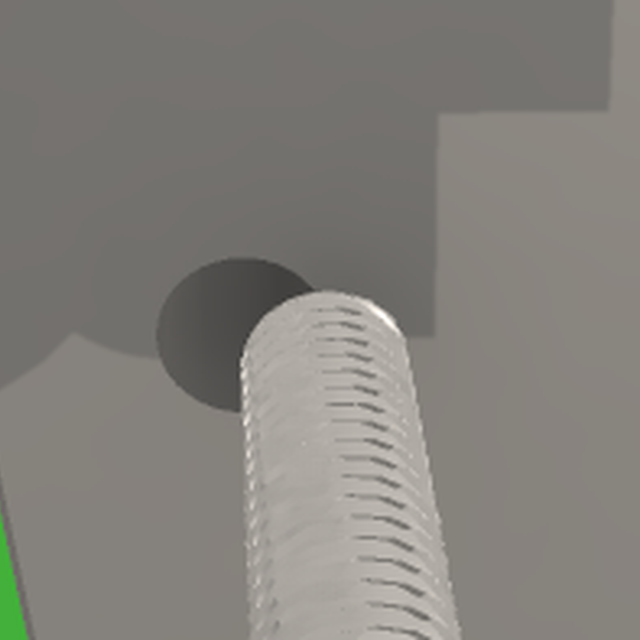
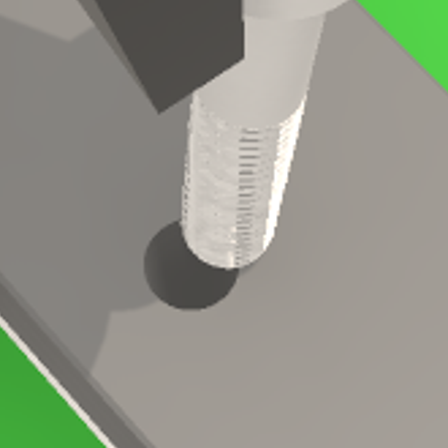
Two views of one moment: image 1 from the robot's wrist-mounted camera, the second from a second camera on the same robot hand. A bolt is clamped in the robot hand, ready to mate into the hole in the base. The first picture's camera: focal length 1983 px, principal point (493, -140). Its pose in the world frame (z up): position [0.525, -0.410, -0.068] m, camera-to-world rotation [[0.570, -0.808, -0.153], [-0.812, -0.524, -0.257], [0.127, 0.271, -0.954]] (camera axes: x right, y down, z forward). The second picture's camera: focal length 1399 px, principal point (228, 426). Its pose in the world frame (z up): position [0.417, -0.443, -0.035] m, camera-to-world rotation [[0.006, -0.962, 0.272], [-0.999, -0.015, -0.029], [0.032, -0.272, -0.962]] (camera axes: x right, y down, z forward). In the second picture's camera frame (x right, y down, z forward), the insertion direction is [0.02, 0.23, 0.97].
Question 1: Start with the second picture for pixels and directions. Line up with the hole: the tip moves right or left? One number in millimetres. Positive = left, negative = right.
+4.2
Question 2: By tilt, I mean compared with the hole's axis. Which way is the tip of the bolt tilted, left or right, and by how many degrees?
Left, 5.0 degrees
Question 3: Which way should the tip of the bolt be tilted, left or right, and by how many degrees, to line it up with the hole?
Right, 5.0 degrees
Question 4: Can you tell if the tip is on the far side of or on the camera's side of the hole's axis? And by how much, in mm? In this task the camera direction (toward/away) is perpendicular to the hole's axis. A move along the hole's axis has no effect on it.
2.5 mm to the far side
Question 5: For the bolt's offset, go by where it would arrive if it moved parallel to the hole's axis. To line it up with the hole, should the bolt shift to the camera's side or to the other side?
the camera's side
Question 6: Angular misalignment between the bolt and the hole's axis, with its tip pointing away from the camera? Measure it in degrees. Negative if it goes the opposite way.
-1.1
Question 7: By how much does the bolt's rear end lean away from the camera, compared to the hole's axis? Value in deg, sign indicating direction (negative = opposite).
+1.1
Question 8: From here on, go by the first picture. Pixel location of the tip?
(323, 361)
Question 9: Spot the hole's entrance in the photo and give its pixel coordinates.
(243, 336)
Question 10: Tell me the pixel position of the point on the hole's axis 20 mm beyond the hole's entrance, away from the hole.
(217, 537)
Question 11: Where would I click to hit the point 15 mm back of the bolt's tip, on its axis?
(341, 518)
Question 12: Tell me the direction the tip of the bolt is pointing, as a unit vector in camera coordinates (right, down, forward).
[-0.14, -0.30, 0.94]
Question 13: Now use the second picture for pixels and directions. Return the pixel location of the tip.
(227, 226)
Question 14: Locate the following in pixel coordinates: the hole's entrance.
(191, 264)
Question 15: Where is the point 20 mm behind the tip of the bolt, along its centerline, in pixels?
(240, 142)
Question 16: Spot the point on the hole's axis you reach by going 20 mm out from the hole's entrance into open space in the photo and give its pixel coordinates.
(181, 192)
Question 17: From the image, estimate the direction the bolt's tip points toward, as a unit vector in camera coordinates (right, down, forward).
[-0.06, 0.25, 0.97]
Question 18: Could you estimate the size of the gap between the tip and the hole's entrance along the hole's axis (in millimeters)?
3.4
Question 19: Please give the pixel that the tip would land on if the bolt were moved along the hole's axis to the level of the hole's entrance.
(228, 238)
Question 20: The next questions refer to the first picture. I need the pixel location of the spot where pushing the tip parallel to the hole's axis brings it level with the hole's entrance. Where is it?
(325, 331)
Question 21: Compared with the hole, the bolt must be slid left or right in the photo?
Left
